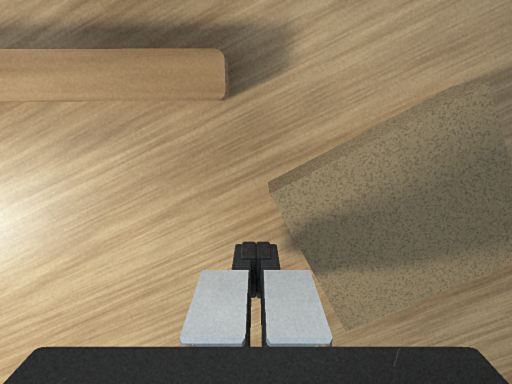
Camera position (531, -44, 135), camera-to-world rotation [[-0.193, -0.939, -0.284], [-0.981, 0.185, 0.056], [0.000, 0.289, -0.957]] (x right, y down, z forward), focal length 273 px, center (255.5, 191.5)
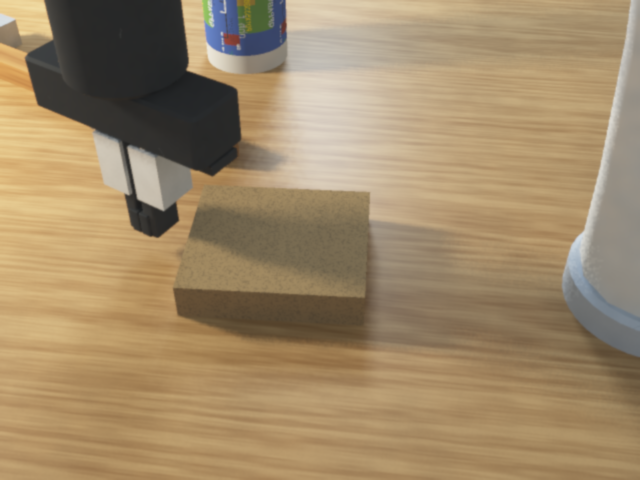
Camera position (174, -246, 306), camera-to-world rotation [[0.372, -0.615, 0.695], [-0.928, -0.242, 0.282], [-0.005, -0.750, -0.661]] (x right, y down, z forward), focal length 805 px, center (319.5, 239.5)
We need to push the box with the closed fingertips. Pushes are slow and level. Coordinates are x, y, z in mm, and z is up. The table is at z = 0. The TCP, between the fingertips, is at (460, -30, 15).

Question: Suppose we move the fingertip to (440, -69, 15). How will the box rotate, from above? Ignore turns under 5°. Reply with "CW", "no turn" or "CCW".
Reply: CCW
